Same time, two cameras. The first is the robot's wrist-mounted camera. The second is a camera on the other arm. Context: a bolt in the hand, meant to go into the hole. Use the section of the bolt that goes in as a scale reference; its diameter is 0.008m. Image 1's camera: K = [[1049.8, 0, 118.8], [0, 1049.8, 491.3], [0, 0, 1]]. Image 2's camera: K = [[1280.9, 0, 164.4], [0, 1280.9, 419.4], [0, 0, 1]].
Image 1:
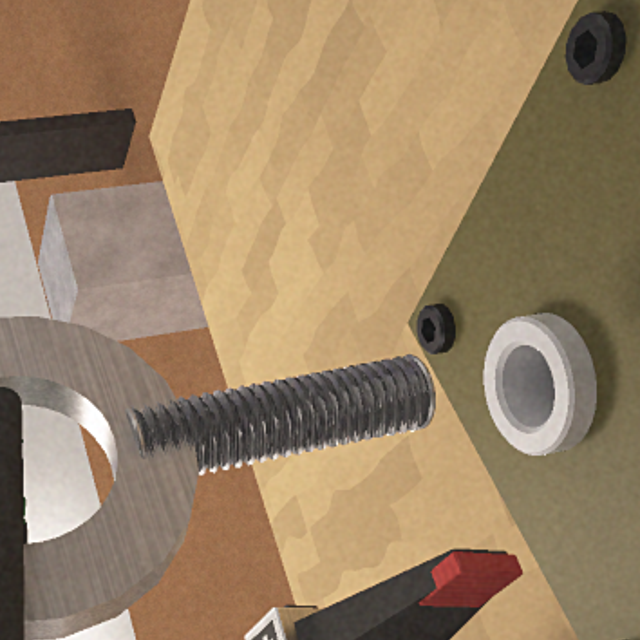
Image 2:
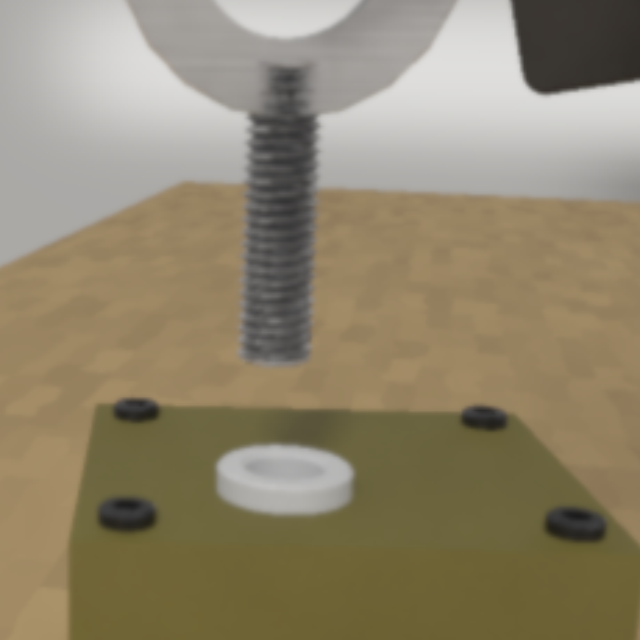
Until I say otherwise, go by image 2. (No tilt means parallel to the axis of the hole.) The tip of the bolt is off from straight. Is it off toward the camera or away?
away
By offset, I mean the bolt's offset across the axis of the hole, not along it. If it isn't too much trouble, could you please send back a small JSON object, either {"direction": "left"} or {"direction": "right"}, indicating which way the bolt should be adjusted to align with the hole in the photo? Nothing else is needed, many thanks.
{"direction": "right"}
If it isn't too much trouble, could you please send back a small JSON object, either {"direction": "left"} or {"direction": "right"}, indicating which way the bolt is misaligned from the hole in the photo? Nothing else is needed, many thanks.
{"direction": "left"}
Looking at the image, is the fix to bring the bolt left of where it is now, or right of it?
The fix is to bring it right.
